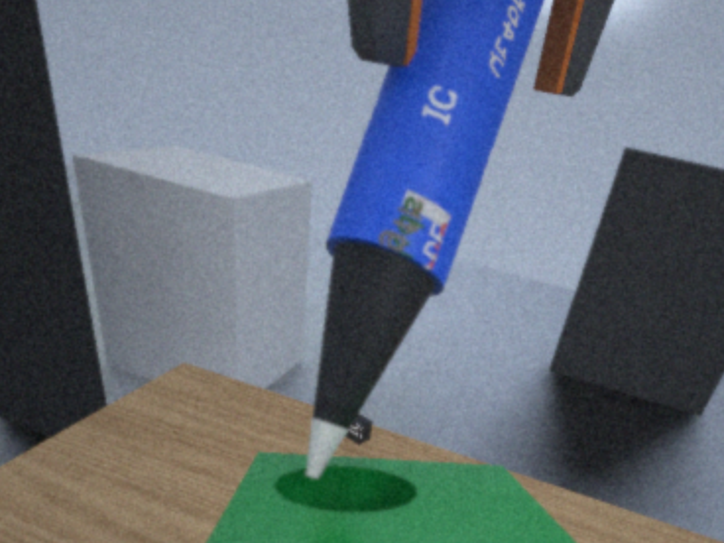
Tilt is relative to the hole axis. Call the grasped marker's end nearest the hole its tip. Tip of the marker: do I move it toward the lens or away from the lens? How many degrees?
Away from the lens, 13.2°

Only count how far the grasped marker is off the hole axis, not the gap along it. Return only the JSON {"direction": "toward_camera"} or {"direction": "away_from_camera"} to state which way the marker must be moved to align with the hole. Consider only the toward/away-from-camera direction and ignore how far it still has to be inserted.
{"direction": "toward_camera"}

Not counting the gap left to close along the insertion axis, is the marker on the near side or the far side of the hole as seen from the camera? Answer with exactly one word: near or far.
far

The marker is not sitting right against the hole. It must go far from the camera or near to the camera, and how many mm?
Near to the camera, by 2 mm.

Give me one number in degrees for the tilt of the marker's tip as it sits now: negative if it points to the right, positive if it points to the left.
+15.8°

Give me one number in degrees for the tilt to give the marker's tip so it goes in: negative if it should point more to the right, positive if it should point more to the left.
-15.8°

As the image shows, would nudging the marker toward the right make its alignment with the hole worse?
No
